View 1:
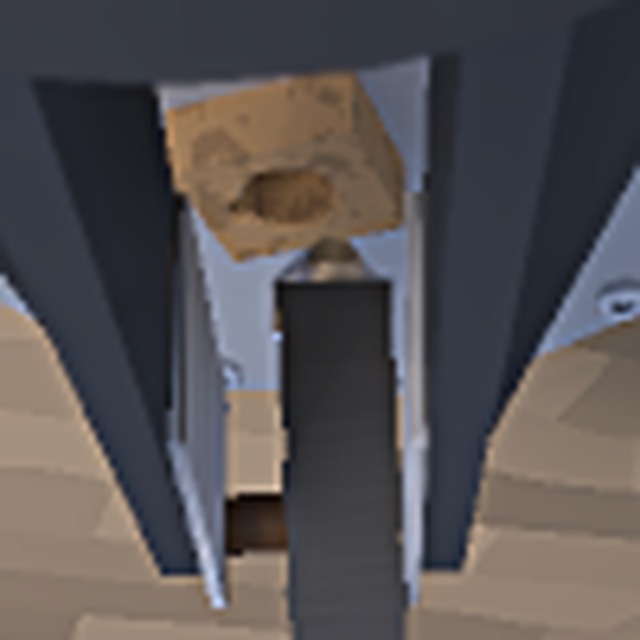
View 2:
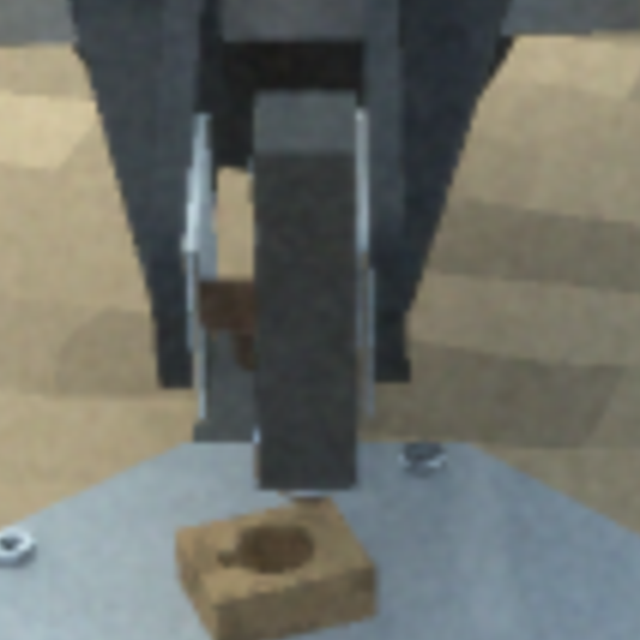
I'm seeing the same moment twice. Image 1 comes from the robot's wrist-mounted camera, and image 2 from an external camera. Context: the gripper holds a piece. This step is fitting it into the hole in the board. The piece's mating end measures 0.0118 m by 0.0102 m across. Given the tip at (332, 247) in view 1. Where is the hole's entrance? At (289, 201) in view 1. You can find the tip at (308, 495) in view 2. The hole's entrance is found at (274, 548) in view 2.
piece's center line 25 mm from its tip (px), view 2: (307, 339)
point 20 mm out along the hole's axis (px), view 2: (265, 416)
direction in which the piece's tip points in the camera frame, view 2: [-0.06, 0.77, 0.63]
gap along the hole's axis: 7 mm
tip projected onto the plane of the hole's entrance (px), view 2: (311, 539)
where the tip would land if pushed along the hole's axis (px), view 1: (332, 191)
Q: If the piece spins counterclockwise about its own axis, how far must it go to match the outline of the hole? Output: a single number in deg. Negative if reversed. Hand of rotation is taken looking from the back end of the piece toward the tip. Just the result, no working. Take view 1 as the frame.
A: 19.1
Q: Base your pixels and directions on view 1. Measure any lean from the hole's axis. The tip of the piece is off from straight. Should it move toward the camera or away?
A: away
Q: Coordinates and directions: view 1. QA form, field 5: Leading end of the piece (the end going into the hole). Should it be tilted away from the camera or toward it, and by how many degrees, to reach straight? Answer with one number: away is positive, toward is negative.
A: 6.4°
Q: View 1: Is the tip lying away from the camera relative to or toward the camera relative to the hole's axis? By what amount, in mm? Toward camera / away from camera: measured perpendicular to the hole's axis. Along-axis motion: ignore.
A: 2 mm toward
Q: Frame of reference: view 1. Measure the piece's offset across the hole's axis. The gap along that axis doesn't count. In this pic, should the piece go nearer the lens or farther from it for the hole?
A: Farther
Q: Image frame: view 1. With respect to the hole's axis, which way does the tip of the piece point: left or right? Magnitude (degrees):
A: 2.4° left
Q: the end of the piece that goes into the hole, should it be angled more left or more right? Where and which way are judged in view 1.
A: right
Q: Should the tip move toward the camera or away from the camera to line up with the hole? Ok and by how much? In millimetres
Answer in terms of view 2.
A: 1 mm toward
